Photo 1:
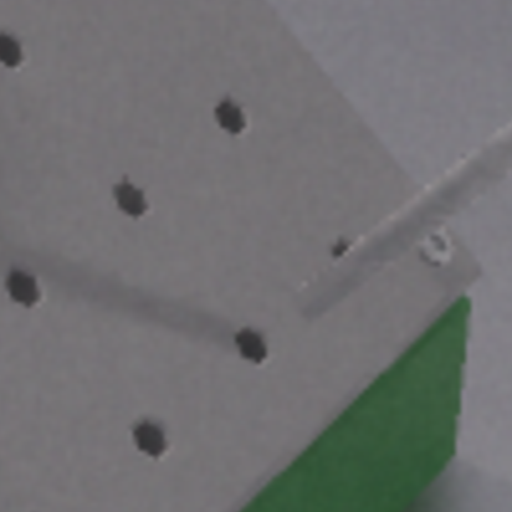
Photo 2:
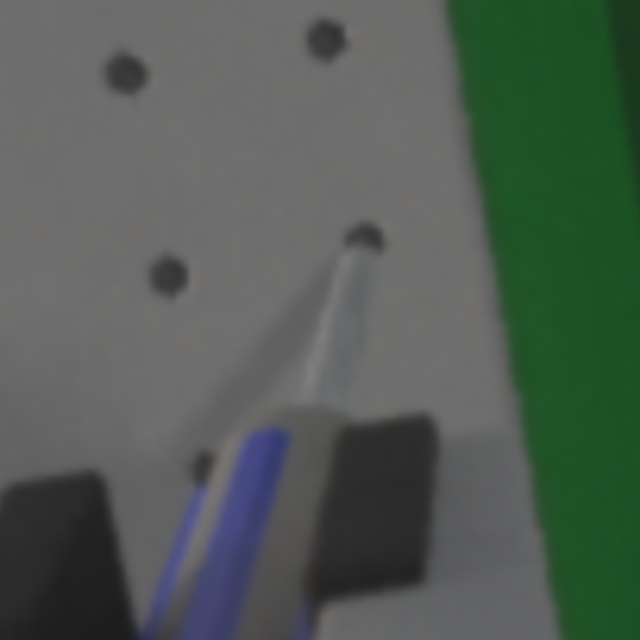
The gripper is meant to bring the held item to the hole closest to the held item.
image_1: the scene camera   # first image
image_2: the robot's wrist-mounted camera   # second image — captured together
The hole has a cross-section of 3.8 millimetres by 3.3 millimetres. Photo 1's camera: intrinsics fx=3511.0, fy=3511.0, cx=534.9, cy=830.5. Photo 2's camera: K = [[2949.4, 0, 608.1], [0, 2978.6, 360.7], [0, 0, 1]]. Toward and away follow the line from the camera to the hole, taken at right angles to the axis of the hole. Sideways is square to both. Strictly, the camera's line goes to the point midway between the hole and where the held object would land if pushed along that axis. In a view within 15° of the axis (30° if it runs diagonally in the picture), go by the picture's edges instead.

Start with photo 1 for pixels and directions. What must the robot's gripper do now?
It's lined up and straight, so push it straight in.

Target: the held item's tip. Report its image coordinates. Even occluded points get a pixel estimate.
x=304, y=305

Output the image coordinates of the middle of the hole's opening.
x=254, y=344

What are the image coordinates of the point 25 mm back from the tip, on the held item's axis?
x=473, y=176

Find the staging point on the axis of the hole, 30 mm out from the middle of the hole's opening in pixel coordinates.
x=451, y=193

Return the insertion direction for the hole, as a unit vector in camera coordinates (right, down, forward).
[-0.63, 0.34, 0.70]

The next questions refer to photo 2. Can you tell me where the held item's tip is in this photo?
x=360, y=263

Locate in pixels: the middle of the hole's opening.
x=365, y=244

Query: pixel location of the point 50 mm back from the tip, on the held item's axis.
x=323, y=413

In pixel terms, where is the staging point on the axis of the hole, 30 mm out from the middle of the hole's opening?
x=346, y=320

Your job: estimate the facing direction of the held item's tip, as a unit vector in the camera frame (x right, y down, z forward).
[-0.03, -0.23, 0.97]

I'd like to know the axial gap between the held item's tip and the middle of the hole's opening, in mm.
8 mm

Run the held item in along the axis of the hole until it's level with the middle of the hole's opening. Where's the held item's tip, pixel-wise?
x=365, y=244

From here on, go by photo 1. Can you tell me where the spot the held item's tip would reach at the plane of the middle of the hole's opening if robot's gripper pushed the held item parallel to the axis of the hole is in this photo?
x=254, y=344

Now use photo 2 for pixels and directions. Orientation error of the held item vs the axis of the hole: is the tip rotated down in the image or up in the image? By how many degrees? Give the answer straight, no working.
0°
